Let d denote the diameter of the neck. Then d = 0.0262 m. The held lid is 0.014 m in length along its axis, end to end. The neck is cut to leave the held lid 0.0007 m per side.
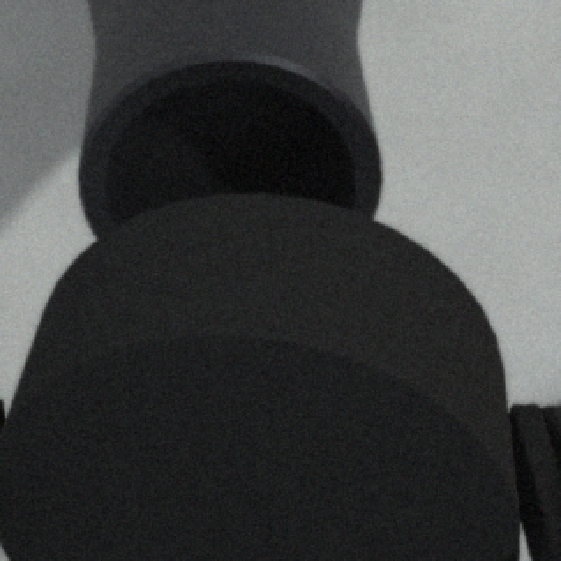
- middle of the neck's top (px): (229, 189)
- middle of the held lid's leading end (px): (264, 380)
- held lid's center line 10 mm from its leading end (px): (251, 490)
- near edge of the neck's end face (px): (223, 60)
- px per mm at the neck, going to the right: 11.7
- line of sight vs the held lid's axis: 44 degrees
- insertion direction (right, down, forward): [0.04, -0.55, 0.83]
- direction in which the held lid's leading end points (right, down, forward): [0.15, -0.56, 0.81]
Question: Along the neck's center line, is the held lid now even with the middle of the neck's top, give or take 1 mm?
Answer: no
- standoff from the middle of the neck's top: 24 mm
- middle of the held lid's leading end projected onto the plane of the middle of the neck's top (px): (254, 185)
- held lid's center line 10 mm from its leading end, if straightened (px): (270, 490)
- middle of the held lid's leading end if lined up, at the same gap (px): (234, 384)
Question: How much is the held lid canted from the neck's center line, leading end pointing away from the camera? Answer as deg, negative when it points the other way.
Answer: -1
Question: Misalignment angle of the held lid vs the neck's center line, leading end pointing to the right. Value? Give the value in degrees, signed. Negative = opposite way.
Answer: 7
